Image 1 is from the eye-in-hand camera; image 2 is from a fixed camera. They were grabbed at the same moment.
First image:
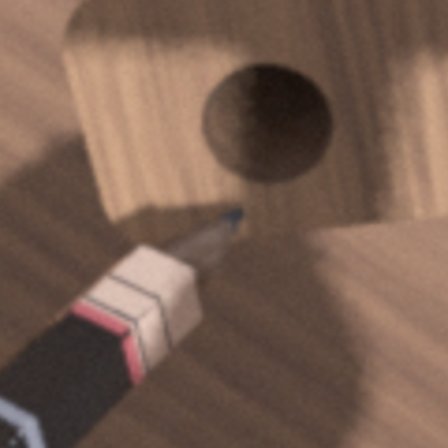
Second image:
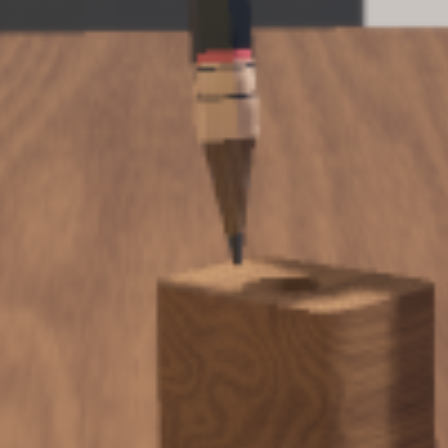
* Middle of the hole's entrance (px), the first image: (266, 125)
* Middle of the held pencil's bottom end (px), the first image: (240, 211)
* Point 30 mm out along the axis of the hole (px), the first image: (175, 262)
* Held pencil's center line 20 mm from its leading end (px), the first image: (151, 295)
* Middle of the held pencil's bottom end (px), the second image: (237, 265)
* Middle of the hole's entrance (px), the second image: (282, 285)
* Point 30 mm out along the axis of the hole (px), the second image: (280, 94)
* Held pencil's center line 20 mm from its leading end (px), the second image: (228, 136)
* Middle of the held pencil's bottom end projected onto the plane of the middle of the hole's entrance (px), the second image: (237, 290)
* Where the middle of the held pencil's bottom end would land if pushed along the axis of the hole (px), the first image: (251, 194)

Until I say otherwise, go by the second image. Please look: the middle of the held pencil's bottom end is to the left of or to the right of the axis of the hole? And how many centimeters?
0.69 cm left

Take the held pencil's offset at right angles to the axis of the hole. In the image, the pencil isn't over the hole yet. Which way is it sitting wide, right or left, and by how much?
Left, 6.9 mm

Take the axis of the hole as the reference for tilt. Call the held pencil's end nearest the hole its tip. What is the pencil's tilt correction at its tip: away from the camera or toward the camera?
The tip needs 7° away from the camera.

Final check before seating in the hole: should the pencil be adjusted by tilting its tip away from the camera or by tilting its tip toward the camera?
It should be adjusted by tilting its tip 7° away from the camera.

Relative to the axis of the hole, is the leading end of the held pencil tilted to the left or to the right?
Right

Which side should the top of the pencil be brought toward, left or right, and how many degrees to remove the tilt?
Right, 3°

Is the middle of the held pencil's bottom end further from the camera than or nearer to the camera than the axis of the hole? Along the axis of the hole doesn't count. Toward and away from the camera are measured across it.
Nearer
